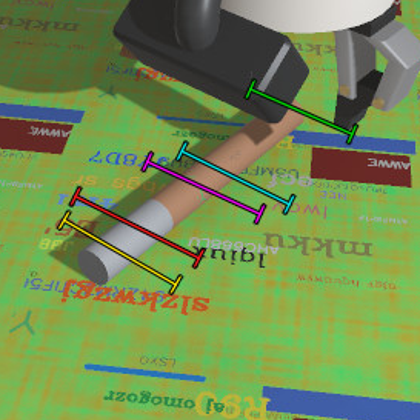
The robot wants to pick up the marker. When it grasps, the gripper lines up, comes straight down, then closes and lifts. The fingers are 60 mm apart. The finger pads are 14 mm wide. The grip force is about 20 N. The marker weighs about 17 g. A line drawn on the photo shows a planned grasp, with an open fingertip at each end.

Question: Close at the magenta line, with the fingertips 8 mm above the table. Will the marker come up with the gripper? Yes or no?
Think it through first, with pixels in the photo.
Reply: Open fingertips: (147, 161) and (259, 214)
Way in: clear.
The fingers overlap it by 8 mm from their tips.
Width at the pads: 15 mm
Once gripped, the pads press on it head-on.
Weight: about 17 g
Center of mass: (201, 181), 2 mm horizontally from the middle of where it's gripped
The pads can hold that.
Answer: Yes
